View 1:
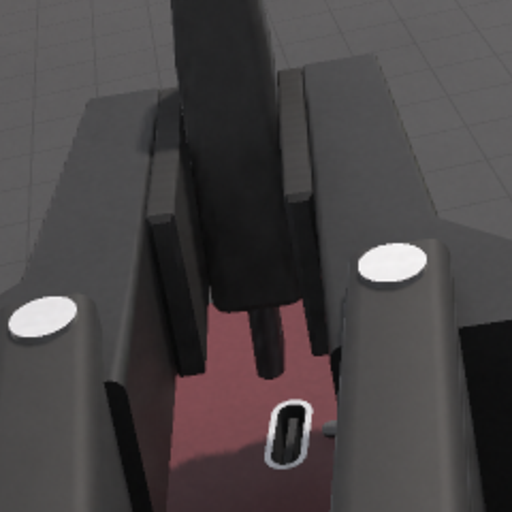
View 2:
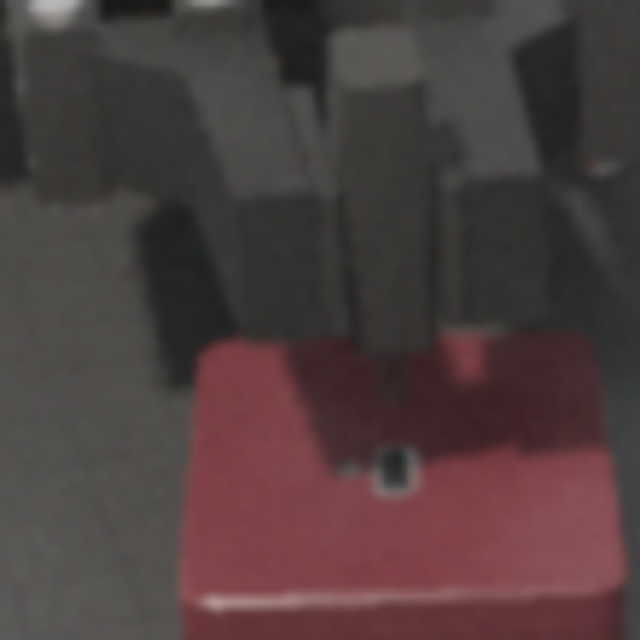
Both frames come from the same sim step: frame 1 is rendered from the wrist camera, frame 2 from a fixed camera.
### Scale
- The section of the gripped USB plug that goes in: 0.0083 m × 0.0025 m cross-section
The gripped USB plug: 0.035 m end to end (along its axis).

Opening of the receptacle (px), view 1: (288, 433)
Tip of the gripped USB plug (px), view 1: (271, 359)
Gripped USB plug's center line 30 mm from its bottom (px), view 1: (222, 39)
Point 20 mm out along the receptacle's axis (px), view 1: (253, 244)
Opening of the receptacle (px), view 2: (394, 471)
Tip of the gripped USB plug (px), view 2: (391, 382)
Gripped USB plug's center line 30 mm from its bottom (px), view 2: (379, 108)
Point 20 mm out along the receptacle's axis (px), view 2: (386, 281)
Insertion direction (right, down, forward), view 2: [-0.01, 0.85, 0.52]
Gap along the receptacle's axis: 8.9 mm
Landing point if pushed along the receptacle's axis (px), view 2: (394, 465)
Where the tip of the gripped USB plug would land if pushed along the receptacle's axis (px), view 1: (287, 442)

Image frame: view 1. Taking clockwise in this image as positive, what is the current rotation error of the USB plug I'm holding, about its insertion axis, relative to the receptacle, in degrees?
-8°

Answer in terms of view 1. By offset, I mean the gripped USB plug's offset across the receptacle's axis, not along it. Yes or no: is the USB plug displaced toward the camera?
Yes

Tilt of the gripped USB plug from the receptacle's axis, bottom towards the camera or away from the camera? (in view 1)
Towards

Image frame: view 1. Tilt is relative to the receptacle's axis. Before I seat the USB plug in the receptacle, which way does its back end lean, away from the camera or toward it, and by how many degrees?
Away from the camera, by 9 degrees.

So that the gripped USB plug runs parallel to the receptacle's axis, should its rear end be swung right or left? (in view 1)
Left
